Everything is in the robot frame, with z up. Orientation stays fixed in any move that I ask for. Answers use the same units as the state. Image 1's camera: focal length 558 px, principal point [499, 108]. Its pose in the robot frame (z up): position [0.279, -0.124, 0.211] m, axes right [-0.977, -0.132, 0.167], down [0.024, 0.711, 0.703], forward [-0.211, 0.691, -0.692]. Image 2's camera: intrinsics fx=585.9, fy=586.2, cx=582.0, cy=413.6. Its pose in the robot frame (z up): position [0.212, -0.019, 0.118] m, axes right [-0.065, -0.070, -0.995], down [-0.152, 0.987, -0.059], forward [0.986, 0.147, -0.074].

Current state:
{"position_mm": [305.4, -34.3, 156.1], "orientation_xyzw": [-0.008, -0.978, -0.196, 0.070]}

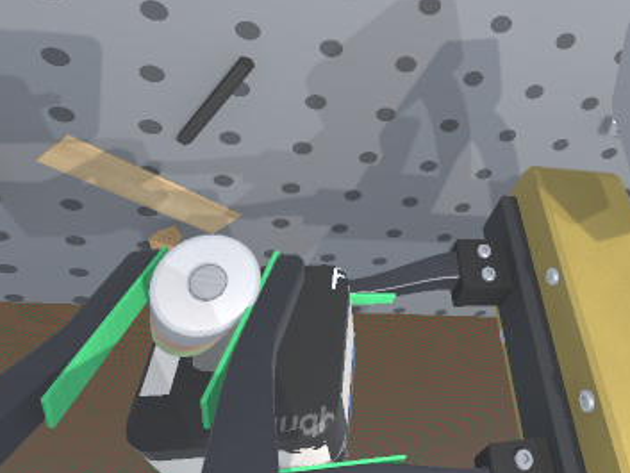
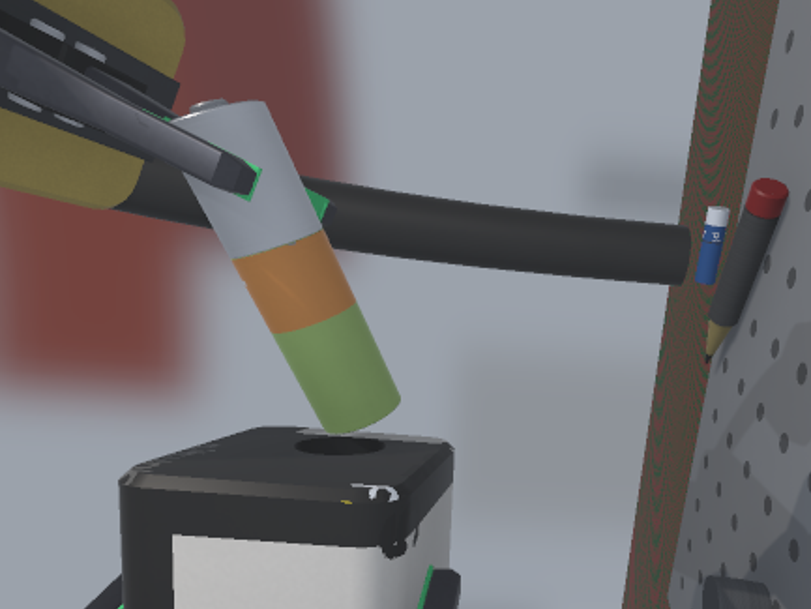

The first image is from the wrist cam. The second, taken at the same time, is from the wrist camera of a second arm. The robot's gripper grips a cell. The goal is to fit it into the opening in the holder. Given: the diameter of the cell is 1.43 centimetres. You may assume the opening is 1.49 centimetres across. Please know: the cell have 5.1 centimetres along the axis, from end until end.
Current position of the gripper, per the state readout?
[305.4, -34.3, 156.1]
